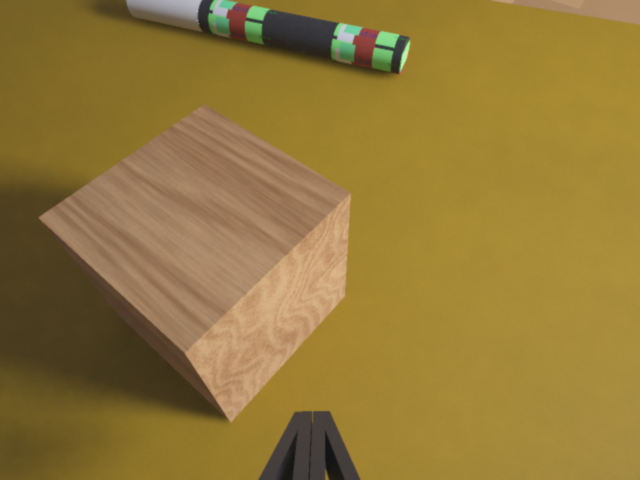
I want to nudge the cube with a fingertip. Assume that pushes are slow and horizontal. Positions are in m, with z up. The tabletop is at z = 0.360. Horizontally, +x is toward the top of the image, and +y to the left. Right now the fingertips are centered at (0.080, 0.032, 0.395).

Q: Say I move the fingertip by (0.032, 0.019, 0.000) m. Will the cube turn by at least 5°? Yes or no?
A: No

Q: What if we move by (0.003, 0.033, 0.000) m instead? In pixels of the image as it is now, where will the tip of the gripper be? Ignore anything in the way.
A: (149, 410)

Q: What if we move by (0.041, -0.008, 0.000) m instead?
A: (347, 253)
